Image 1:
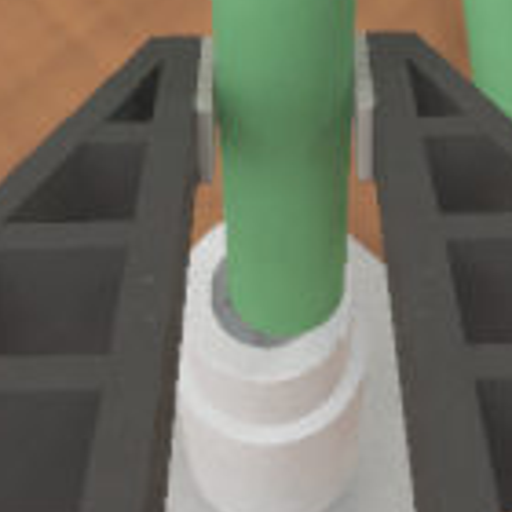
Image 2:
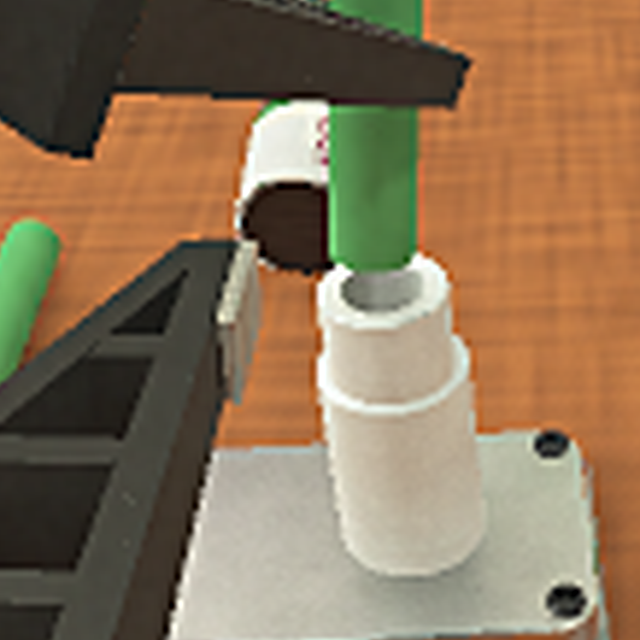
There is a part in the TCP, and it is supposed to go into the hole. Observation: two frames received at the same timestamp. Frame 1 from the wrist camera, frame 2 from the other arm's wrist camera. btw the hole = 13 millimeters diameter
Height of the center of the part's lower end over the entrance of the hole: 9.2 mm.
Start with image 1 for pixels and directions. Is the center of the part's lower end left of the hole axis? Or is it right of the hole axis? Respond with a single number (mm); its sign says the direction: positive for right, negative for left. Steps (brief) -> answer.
Tip at (286, 281), hole at (266, 290)
Gap along the axis ≈ 9.2 mm
Pushed straight in, it lands at (287, 314)
Its miss has a component of 19.6 px right
Scale that way ≈ 8.87 px/mm
Offset = 19.6 / 8.87 = 2.2 mm
Answer: +2.2
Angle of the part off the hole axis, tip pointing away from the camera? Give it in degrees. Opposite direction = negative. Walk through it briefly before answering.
If it were straight, the part would be seen about 22° from end-on
It's seen about 31° from end-on
Its top leans 31 - 22 = 9° farther from the camera, so its tip points closer to the camera
Answer: -9
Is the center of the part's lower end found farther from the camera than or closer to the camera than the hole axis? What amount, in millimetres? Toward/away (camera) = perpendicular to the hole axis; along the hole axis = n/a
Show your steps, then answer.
Image 1: tip at (286, 281), hole at (266, 290)
Image 2: tip at (372, 251), hole at (382, 287)
Let g be the gap along the axis, d the offset away from image 1's camera, and s the offset to the right in image 1
s ≈ 2.2 mm
In image 1 it looks 0.9 mm out along the axis: 0.38 g + 0.93 d - 0.02 s = 0.9
In image 2 it looks 5.4 mm out along the axis: 0.81 g + 0.37 d - 0.46 s = 5.4
Solving: g = 9.2 mm, d = -2.7 mm
Answer: 2.7 mm closer
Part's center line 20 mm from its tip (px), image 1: (285, 171)
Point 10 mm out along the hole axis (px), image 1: (265, 254)
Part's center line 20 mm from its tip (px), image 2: (374, 128)
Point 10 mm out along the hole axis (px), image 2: (375, 233)
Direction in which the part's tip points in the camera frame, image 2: [-0.05, 0.94, 0.33]
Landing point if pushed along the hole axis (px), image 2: (379, 301)
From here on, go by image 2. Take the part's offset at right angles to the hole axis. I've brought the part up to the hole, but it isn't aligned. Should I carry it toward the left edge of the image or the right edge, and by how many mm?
The right edge, 0.8 mm
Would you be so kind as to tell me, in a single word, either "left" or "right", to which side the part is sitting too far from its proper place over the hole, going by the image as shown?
left
